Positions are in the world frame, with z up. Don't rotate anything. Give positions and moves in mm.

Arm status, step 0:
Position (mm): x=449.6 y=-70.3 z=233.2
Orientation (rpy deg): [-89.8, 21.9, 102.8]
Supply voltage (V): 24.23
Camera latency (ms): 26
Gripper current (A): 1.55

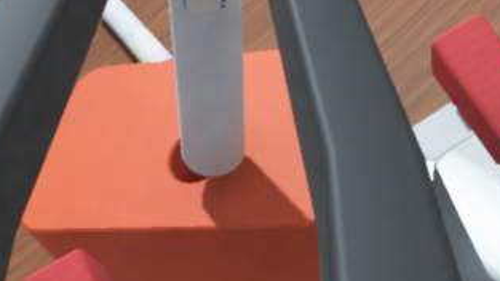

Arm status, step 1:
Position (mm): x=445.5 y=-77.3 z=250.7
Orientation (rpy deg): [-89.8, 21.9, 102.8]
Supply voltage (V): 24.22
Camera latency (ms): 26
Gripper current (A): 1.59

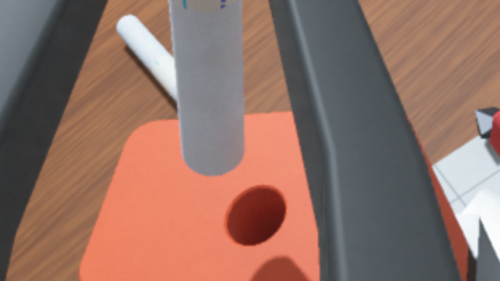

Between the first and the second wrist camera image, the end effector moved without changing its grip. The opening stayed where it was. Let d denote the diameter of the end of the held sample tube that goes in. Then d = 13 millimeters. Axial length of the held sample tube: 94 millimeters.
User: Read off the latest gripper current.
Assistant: 1.59 A
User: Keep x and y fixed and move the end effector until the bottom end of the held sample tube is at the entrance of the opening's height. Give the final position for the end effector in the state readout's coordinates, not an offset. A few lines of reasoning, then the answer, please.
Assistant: Now at x=445.5 y=-77.3 z=250.7
Move by x=0.0 y=0.0 z=-22.6
x: 445.5 + 0.0 = 445.5
y: -77.3 + 0.0 = -77.3
z: 250.7 - 22.6 = 228.1
=> x=445.5 y=-77.3 z=228.1
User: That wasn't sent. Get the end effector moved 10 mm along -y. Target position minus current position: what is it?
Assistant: x=0.0 y=-10.0 z=0.0
